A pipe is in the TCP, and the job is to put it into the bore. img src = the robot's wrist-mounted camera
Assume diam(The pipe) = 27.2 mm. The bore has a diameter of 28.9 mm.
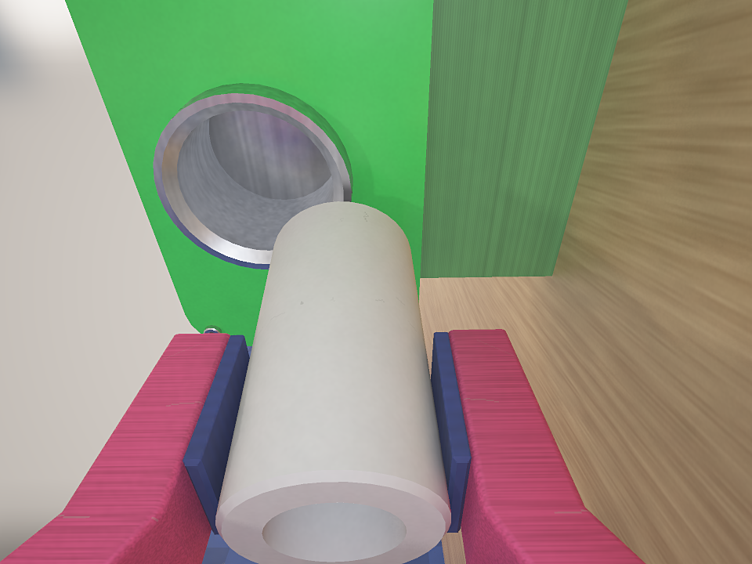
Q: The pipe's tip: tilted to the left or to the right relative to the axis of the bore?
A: left
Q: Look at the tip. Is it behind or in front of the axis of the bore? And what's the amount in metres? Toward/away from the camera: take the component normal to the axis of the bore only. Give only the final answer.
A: behind, 0.0084 m
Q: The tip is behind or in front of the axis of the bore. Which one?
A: behind
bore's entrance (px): [254, 193]
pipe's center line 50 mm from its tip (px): [335, 524]
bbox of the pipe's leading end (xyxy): [273, 201, 410, 310]
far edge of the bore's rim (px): [245, 253]
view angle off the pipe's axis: 38 deg
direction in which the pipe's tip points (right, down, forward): [-0.04, -0.65, 0.76]
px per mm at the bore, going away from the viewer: 4.7
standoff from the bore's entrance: 0.0028 m
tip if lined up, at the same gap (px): [251, 200]
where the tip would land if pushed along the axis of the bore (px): [343, 252]
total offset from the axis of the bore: 0.0208 m
